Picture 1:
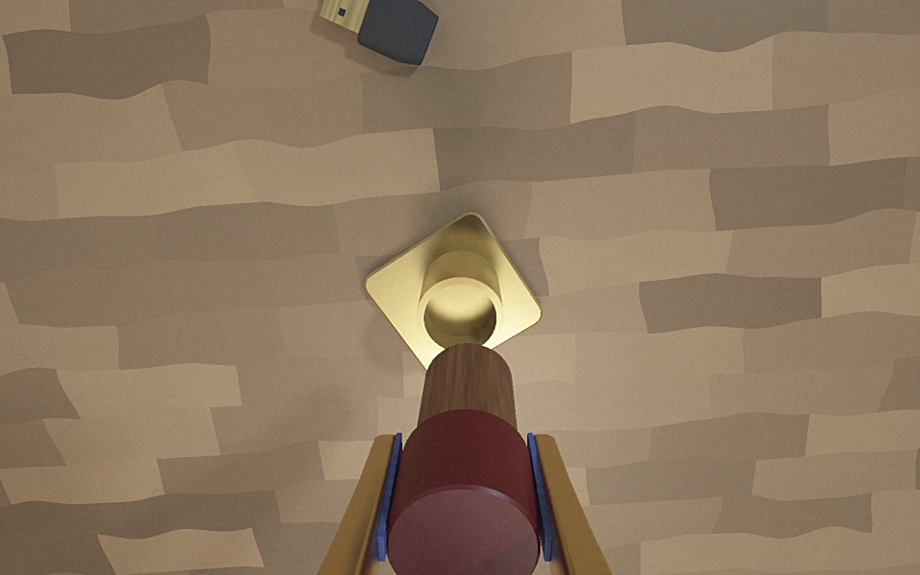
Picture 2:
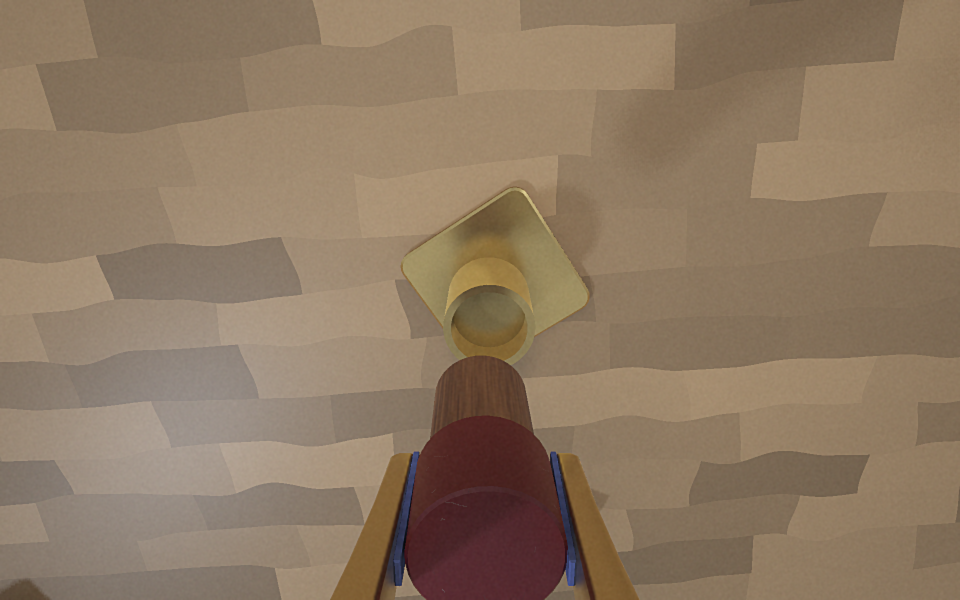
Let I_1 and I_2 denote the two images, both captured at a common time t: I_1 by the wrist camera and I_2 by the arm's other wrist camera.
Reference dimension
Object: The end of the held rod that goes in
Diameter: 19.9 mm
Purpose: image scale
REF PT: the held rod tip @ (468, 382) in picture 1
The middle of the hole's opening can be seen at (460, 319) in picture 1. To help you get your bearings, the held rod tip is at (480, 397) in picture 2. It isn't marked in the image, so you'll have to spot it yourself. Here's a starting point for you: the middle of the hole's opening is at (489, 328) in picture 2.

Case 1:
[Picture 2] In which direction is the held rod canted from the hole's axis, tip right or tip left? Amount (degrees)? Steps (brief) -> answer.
Tip at (480, 397)
30 mm back along its center line: (483, 477)
If it were straight, that would be at (479, 481)
The difference has a component of 4.0 px right
At about 5.81 px/mm, that's 4.0 / 5.81 = 0.7 mm
Its rear end leans asin(0.7 / 30) = 1° that way, so its tip points left
Answer: 1° left
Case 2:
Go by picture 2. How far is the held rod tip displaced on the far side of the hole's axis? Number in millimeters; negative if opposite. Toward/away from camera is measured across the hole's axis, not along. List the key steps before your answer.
Picture 2: tip at (480, 397), hole at (489, 328)
Picture 1: tip at (468, 382), hole at (460, 319)
Let g be the gap along the axis, d the offset away from picture 2's camera, and s the offset to the right in picture 2
s ≈ -2.1 mm
In picture 2 it looks 14.9 mm out along the axis: 0.38 g + 0.93 d + 0.02 s = 14.9
In picture 1 it looks 14.3 mm out along the axis: 0.38 g - 0.92 d + 0.02 s = 14.3
Solving: g = 38.5 mm, d = 0.3 mm
Answer: +0.3
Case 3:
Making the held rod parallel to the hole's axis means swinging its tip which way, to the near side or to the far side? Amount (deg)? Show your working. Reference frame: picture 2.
If it were straight, the held rod would be seen about 28° from end-on
It's seen about 27° from end-on
Its rear end leans 28 - 27 = 1° to the near side, so its tip points to the far side
Answer: 1° to the near side
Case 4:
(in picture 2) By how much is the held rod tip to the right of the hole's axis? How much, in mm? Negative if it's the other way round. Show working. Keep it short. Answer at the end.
Tip at (480, 397), hole at (489, 328)
Gap along the axis ≈ 38.6 mm
Pushed straight in, it lands at (481, 330)
Its miss has a component of 7.7 px left
Scale that way ≈ 3.64 px/mm
Offset = 7.7 / 3.64 = 2.1 mm
Answer: -2.1
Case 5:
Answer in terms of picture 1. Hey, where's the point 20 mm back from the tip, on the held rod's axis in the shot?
(466, 433)
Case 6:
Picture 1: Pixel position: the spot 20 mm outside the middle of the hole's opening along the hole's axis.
(459, 349)
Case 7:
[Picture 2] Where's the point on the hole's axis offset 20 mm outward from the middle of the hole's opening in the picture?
(489, 359)
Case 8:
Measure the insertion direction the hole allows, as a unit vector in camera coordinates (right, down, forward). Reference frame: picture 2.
[0.00, -0.34, 0.94]
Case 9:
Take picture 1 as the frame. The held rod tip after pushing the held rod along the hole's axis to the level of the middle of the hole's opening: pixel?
(467, 317)
